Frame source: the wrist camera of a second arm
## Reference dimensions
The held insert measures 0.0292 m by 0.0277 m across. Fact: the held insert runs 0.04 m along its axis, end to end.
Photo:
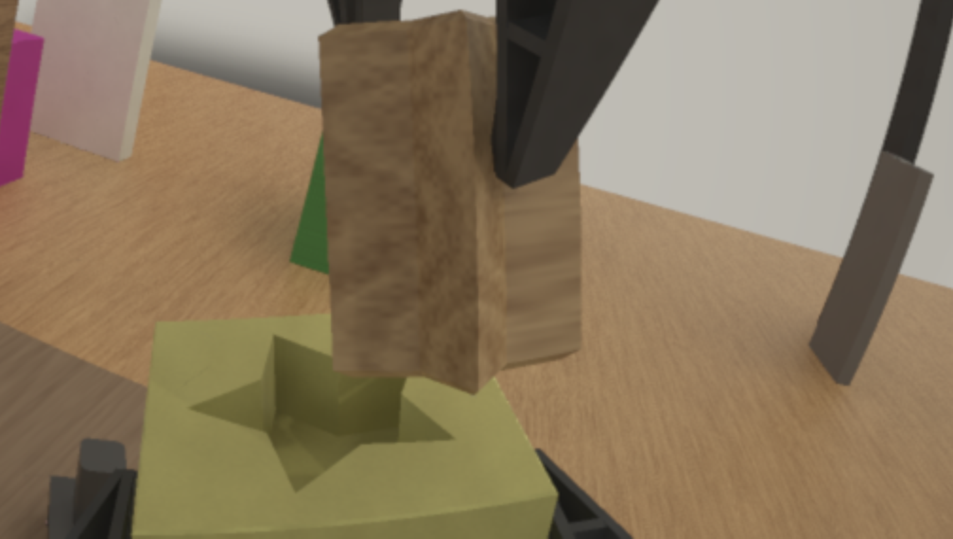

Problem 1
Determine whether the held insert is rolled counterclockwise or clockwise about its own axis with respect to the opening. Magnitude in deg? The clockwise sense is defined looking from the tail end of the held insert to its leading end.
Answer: counterclockwise, 12°
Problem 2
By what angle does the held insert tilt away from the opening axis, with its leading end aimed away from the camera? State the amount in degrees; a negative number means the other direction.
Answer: -17
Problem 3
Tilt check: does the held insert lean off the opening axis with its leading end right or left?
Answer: right
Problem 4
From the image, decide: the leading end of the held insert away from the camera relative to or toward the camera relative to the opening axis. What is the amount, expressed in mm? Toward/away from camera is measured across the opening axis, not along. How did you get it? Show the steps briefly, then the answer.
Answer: Leading end at [453, 360], opening at [326, 400]
Gap along the axis ≈ 12.9 mm
Pushed straight in, it lands at [444, 441]
Its miss has a component of 36.5 px toward the camera
Scale that way ≈ 4.58 px/mm
Offset = 36.5 / 4.58 = 8.0 mm
=> toward, 8.0 mm
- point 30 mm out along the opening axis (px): [327, 201]
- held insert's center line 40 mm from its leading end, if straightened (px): [473, 28]
